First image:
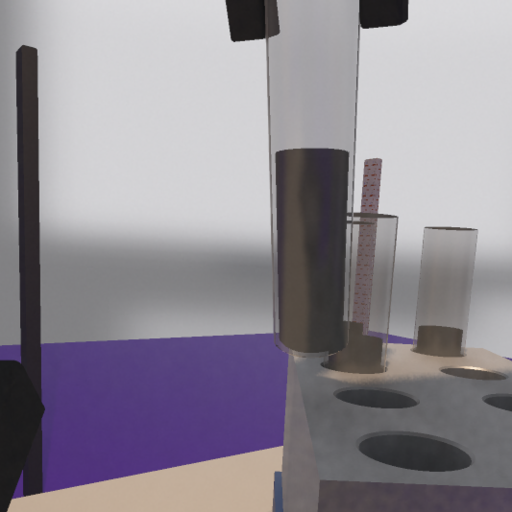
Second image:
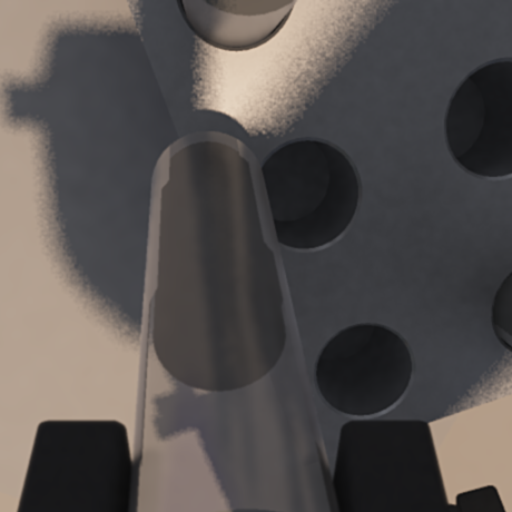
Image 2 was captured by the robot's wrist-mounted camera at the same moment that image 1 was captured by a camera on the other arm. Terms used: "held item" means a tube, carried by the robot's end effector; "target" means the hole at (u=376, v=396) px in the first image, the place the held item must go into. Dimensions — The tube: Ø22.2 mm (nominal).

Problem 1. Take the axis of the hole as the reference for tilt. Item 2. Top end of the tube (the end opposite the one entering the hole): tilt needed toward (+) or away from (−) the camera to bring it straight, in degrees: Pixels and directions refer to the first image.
-17°
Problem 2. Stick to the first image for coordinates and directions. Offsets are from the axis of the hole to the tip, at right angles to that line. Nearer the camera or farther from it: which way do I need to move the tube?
Nearer the camera.
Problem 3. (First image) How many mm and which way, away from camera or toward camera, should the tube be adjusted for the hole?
8.2 mm toward the camera.
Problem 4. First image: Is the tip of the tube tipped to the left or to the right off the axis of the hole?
Right
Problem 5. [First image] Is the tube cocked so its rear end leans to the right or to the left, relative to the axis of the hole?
Left
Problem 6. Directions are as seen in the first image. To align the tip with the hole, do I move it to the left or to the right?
Right
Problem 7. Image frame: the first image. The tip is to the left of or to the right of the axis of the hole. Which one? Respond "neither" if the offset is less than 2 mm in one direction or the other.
Left
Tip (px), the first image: [310, 342]
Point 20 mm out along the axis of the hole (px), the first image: [382, 327]
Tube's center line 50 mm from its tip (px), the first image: [312, 169]
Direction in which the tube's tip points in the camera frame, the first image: [0.01, 0.90, 0.44]
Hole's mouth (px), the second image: [306, 196]
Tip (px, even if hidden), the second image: [207, 185]
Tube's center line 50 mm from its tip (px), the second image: [218, 323]
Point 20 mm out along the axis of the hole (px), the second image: [319, 208]
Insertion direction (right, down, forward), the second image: [-0.03, -0.37, 0.93]
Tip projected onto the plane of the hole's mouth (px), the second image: [208, 179]
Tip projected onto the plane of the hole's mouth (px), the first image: [308, 384]
